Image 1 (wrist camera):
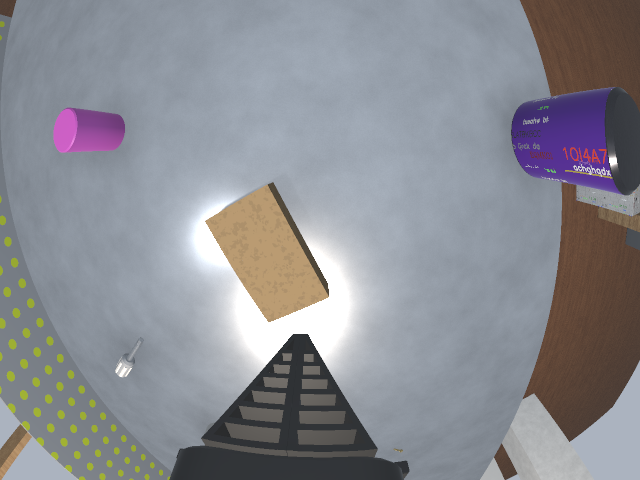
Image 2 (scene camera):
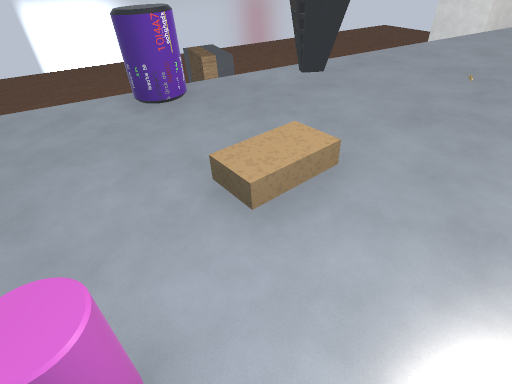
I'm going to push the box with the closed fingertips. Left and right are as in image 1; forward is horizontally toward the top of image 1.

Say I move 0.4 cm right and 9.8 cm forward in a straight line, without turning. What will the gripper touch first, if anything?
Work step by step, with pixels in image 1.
Path of the gripper's tip: (300, 344) to (303, 176)
Height above the table: 7.2 cm to 7.2 cm
Nothing is in the way.
Answer: Nothing
